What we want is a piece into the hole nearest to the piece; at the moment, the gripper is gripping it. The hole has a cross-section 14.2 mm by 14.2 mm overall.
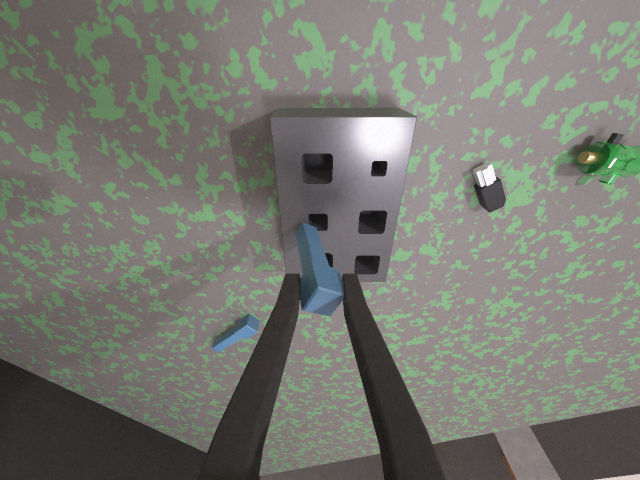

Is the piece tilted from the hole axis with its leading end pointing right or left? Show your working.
Leading end at (305, 231)
50 mm back along its center line: (317, 275)
If it were straight, that would be at (301, 277)
The difference has a component of 15.8 px right
At about 1.74 px/mm, that's 15.8 / 1.74 = 9.1 mm
Its rear end leans asin(9.1 / 50) = 10° that way, so its leading end points left
Answer: Left
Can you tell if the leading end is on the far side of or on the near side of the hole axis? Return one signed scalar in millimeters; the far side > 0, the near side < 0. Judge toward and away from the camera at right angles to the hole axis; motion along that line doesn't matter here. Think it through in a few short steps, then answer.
Leading end at (305, 231), hole at (317, 222)
Gap along the axis ≈ 1.5 mm
Pushed straight in, it lands at (306, 230)
Its miss has a component of 8.2 px to the far side
Scale that way ≈ 1.17 px/mm
Offset = 8.2 / 1.17 = 7.0 mm
Answer: 7.0
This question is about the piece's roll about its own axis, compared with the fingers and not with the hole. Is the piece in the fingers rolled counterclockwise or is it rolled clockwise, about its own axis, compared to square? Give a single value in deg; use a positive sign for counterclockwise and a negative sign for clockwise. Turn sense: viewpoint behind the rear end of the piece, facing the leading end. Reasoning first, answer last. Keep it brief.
Across its leading end, its midline runs from (299, 228) to (312, 233)
Square in the fingers, that would run from (298, 232) to (313, 230)
So it's rolled about 29° clockwise
Answer: -29
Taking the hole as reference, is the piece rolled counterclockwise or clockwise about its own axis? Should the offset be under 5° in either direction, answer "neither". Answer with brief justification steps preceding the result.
Across its leading end, its midline runs from (299, 228) to (312, 233)
Matched to the hole, that would run from (298, 232) to (313, 230)
So it's rolled about 29° clockwise
Answer: Clockwise
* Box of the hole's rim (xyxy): [307, 214, 327, 231]
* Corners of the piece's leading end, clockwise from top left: (302, 222), (315, 227), (309, 239), (296, 234)
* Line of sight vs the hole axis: 30°
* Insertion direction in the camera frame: [0.00, -0.55, 0.83]
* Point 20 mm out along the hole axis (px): (317, 237)
